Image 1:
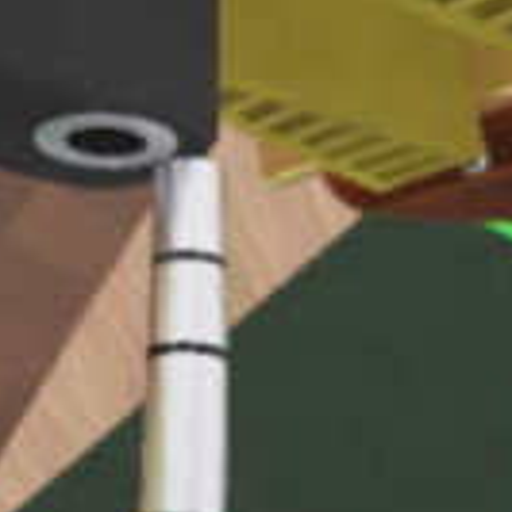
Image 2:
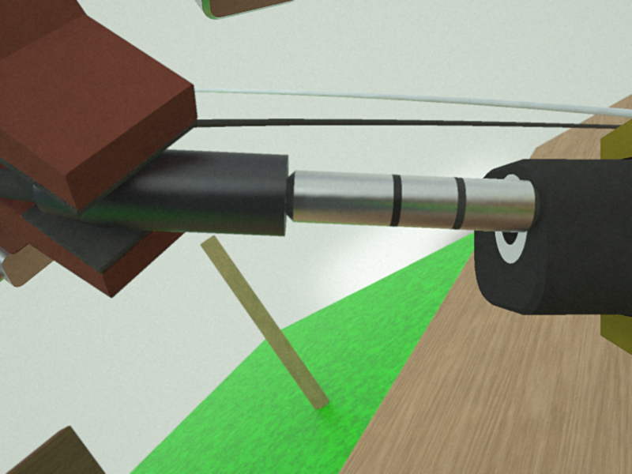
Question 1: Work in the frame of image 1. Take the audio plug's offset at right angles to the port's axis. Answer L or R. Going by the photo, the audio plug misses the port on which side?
R
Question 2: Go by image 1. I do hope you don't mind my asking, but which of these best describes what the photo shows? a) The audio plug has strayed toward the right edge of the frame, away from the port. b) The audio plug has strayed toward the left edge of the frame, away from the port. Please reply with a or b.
a
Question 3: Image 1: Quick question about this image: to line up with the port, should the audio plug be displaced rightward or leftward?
It should be displaced leftward.
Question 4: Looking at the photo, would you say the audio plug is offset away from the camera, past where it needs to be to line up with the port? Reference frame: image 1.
Yes
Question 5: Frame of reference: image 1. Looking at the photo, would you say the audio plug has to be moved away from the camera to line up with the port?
No
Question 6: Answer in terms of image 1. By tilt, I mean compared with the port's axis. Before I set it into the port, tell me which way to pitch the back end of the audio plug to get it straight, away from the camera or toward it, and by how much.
Away from the camera by 3.3°
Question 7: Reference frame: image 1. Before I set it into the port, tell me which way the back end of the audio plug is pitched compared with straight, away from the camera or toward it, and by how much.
Toward the camera by 3.3°
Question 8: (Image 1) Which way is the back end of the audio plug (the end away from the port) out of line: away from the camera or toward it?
Toward it
